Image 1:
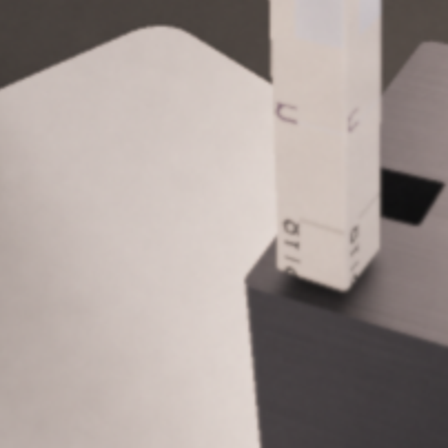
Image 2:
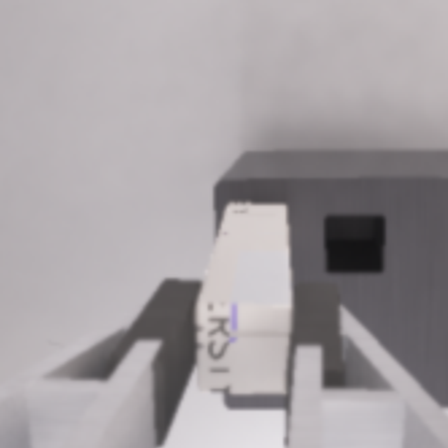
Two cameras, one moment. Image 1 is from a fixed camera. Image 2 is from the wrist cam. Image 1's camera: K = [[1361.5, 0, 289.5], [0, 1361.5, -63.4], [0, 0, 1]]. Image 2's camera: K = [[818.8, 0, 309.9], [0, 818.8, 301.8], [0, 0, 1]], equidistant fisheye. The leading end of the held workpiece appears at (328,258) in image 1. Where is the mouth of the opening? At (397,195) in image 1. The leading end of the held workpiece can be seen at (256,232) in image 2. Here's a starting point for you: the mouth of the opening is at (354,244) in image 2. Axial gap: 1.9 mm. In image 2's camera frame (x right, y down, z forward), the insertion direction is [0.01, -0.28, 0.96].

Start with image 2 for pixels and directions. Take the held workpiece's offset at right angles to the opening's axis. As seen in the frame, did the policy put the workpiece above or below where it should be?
Above
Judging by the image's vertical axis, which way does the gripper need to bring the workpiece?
Down
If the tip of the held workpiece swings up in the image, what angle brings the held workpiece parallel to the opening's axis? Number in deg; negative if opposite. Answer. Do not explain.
-1
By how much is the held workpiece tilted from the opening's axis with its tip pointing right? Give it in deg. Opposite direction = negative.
-3
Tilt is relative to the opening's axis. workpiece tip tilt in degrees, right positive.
-3
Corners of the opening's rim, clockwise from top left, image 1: (377,165), (447,182), (419,227), (346,208)
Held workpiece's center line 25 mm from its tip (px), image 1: (327,141)
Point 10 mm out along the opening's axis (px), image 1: (396,153)
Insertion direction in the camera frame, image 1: [0.06, 0.89, 0.45]
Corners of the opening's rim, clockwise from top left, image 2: (324,214), (385,214), (384,273), (324,274)
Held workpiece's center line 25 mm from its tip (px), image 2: (253,257)
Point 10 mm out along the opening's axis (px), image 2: (356,253)
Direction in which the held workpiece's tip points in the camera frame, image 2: [-0.04, -0.29, 0.95]
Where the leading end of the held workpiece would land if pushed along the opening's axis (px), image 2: (256,231)
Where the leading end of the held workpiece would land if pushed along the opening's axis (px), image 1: (329,266)
